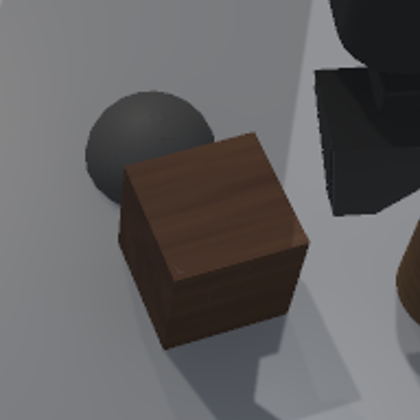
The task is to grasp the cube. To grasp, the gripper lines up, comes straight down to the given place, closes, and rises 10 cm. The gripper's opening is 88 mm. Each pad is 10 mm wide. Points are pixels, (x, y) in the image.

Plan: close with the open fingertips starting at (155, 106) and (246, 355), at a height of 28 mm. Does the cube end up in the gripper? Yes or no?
Yes
